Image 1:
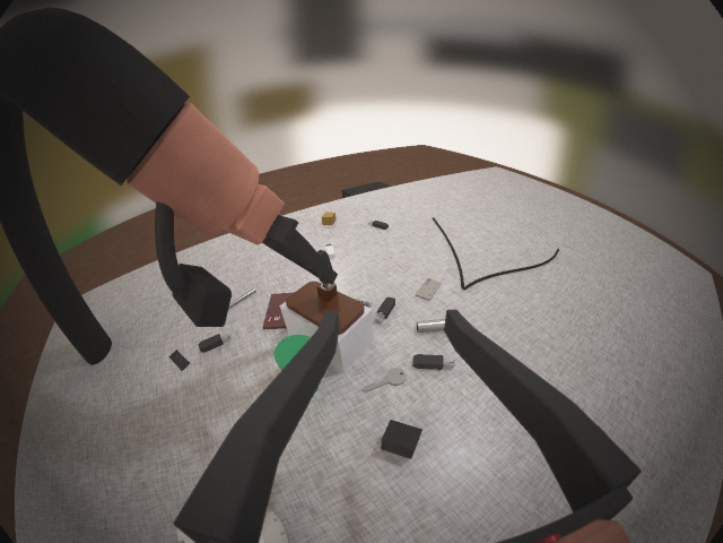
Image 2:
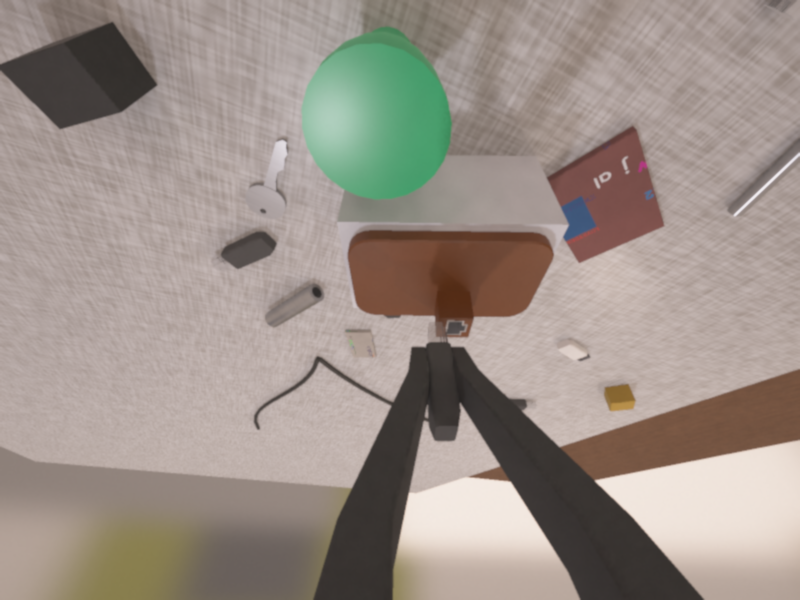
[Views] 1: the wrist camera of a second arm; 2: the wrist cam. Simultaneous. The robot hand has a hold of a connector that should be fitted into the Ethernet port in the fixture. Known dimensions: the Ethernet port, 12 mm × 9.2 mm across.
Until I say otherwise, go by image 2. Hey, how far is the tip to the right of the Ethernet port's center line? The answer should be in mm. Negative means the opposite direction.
-10

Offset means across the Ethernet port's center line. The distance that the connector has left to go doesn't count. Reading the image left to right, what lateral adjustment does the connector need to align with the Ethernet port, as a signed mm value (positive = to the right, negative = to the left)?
+10 mm

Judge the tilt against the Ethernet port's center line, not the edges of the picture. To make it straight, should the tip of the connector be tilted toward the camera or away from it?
The tip should be tilted 9° toward the camera.

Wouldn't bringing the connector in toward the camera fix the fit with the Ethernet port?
No

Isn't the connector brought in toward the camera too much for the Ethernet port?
Yes

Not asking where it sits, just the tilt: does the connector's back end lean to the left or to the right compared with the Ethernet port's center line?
right

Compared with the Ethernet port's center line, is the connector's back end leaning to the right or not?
yes
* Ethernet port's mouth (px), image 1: (326, 285)
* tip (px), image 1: (330, 287)
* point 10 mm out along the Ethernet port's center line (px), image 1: (325, 278)
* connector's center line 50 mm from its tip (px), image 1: (320, 256)
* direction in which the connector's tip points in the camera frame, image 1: [0.17, 0.73, 0.66]
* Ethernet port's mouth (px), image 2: (454, 328)
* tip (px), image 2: (434, 329)
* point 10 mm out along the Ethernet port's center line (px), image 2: (455, 344)
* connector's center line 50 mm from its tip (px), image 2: (444, 423)
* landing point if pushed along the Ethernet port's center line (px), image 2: (434, 324)
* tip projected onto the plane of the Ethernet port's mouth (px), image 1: (331, 289)

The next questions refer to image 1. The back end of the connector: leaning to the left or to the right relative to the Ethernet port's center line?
left

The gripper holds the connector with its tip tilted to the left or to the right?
The tip is tilted to the right.

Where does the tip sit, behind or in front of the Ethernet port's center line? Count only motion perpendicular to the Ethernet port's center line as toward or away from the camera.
in front
